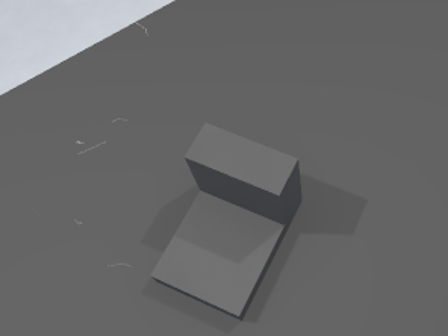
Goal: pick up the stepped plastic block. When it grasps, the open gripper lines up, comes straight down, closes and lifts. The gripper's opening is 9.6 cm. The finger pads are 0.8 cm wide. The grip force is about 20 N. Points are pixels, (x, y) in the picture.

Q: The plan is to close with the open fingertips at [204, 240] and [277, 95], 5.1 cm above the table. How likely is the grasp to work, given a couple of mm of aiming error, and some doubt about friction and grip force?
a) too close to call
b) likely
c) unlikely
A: b
